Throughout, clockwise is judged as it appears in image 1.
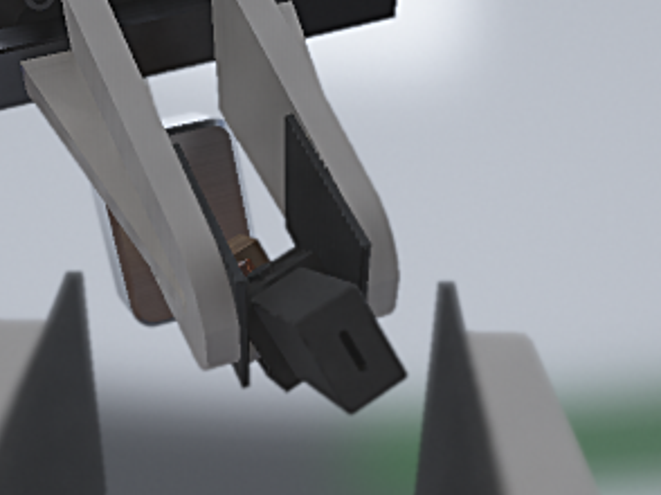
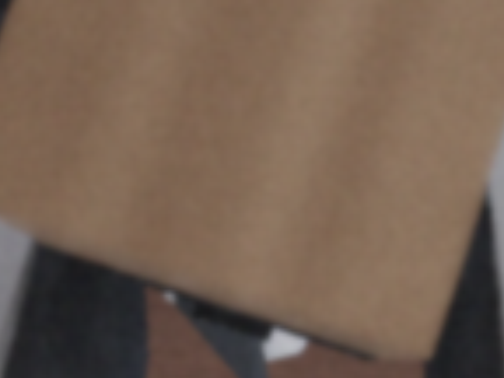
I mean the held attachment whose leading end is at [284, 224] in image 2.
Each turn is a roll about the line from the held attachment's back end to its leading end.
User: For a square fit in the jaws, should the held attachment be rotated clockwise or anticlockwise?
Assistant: clockwise
